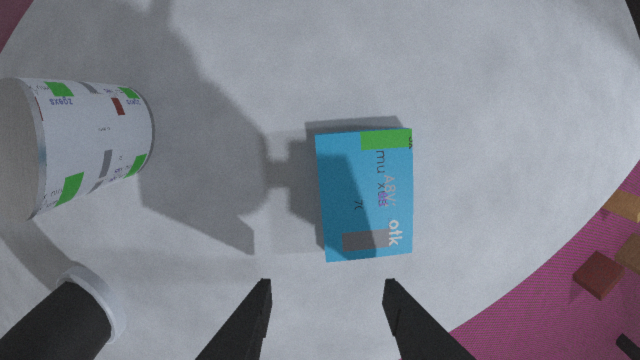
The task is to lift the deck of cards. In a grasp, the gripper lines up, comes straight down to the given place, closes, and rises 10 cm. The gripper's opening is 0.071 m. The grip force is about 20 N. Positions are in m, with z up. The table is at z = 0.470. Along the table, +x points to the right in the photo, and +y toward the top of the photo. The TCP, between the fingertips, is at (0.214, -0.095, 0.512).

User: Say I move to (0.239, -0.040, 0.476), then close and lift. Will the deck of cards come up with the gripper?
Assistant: Yes

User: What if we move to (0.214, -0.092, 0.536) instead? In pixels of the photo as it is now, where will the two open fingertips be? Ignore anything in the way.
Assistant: (265, 311) and (392, 310)

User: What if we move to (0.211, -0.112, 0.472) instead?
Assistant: (275, 280) and (366, 281)

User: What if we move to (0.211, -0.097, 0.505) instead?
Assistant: (268, 287) and (375, 288)

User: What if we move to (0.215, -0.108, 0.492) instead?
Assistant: (278, 290) and (378, 290)
